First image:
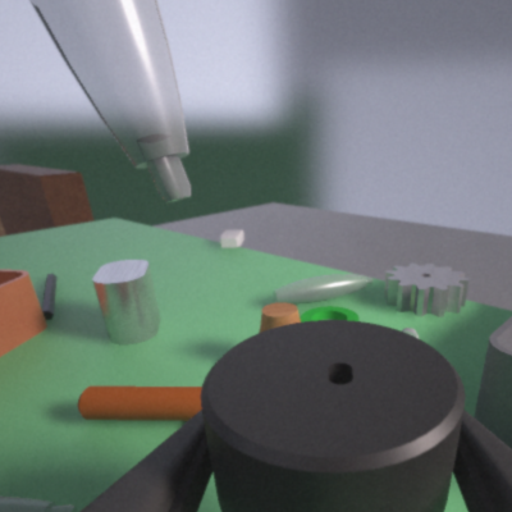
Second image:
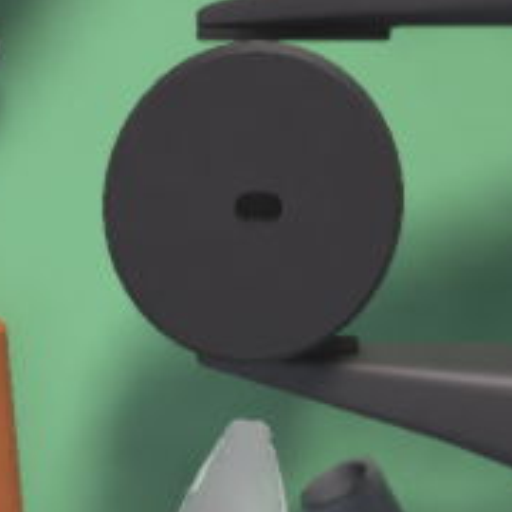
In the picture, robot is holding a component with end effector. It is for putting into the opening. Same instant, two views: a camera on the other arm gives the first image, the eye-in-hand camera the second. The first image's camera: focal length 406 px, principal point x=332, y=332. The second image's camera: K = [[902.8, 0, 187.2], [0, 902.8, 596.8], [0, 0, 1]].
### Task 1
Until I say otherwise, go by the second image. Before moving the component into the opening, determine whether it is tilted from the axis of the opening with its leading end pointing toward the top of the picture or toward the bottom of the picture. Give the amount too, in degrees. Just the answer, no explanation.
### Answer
Up, 16°
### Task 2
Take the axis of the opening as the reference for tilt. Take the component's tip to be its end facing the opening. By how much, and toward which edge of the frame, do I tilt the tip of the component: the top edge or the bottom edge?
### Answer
16° toward the bottom edge
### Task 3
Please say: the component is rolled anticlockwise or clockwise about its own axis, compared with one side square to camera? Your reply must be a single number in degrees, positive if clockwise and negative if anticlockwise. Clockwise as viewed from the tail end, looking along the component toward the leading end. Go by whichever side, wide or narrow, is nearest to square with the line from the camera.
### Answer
-6
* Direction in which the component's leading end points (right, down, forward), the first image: [0.28, 0.89, 0.35]
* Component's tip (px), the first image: x=178, y=199
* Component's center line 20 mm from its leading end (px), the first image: x=116, y=46
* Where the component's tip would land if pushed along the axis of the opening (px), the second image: x=248, y=363
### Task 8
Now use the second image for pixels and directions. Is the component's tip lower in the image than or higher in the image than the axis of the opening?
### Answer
Lower
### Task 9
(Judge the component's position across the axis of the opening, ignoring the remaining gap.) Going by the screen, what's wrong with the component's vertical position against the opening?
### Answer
It's low
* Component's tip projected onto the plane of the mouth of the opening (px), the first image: x=206, y=371
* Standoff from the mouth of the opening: 30.2 mm
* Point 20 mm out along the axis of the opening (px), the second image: x=259, y=230
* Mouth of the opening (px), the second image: x=258, y=208
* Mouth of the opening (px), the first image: x=340, y=373
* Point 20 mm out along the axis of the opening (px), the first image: x=341, y=266
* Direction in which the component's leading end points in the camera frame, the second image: [0.14, -0.74, 0.66]
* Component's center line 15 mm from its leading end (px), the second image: x=237, y=499
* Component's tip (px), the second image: x=248, y=428
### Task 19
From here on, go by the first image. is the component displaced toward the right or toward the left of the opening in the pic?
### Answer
toward the left
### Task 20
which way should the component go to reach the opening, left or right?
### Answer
right
